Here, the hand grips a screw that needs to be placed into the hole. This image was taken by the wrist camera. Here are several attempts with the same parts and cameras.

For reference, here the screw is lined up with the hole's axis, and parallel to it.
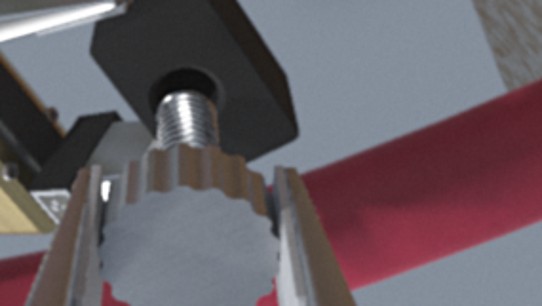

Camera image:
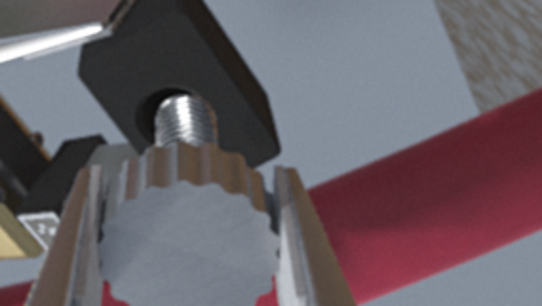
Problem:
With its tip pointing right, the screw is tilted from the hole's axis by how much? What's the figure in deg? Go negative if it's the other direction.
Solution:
2
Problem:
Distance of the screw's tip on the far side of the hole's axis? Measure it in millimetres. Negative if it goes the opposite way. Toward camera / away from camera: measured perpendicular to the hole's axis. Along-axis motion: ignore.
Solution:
-5
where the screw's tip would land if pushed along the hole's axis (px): (184, 95)
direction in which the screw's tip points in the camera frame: [0.04, -0.41, 0.91]

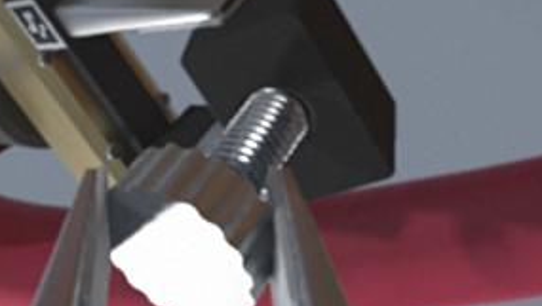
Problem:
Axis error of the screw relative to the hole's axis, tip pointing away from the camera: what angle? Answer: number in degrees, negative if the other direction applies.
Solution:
-7
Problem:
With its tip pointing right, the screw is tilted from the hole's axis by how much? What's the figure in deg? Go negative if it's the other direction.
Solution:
17
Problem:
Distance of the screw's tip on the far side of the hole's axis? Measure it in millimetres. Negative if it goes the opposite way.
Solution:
-5
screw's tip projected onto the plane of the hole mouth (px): (281, 101)
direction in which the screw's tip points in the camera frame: [0.55, -0.49, 0.68]

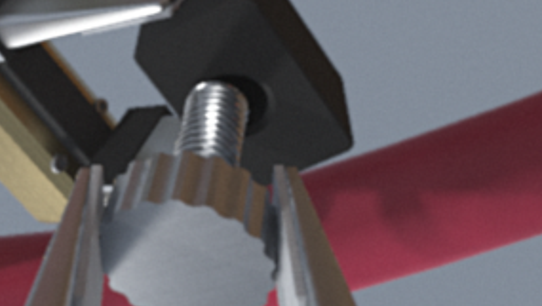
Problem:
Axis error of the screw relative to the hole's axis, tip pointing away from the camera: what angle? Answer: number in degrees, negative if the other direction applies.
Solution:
-4
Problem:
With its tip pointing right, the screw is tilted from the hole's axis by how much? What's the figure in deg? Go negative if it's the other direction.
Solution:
6
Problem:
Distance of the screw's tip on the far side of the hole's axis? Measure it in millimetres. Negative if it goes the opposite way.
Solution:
-1
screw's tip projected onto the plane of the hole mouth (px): (218, 101)
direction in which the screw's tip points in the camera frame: [0.22, -0.54, 0.81]

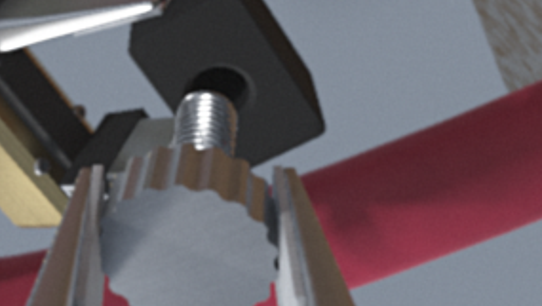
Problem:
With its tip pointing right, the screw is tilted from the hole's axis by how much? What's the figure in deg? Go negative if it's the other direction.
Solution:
7
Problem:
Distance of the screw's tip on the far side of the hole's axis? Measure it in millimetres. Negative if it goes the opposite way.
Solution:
-5
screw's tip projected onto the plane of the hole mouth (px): (205, 76)
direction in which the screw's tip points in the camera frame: [0.16, -0.44, 0.88]

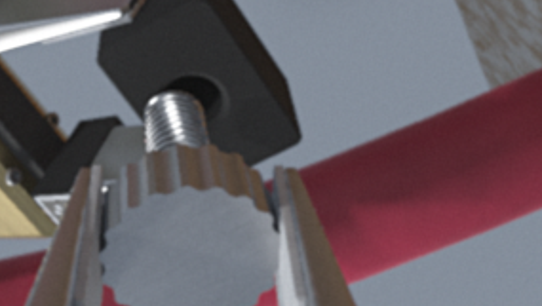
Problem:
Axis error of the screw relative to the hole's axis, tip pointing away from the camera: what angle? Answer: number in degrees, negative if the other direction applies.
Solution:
0
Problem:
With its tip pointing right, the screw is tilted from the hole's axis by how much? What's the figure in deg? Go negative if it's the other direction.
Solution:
-3
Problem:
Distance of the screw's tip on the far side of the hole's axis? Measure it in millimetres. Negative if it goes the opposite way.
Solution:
-4
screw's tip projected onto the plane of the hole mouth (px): (172, 91)
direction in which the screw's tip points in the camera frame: [-0.03, -0.44, 0.90]

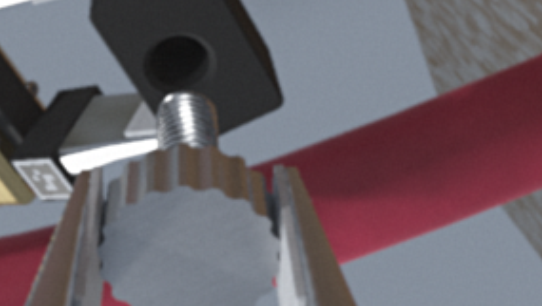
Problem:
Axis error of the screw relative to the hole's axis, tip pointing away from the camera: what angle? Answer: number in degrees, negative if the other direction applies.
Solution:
0
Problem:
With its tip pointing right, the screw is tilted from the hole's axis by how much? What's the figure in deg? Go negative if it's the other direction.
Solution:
3
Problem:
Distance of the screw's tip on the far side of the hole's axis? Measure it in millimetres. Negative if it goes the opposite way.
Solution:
2
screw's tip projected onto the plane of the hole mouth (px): (182, 72)
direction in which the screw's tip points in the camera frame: [0.04, -0.44, 0.90]

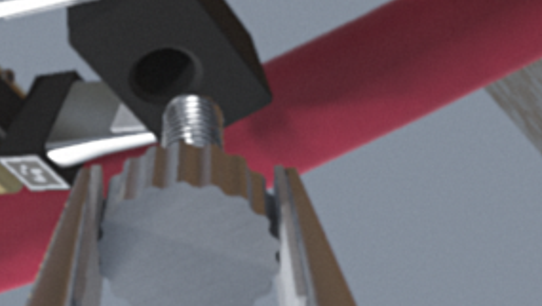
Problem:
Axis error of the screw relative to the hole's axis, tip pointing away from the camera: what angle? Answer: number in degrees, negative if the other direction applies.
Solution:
11
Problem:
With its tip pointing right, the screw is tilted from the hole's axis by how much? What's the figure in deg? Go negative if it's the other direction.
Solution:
9
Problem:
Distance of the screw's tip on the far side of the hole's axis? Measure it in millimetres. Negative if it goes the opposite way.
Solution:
2
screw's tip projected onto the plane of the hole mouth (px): (185, 81)
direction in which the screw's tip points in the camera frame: [0.08, -0.42, 0.90]
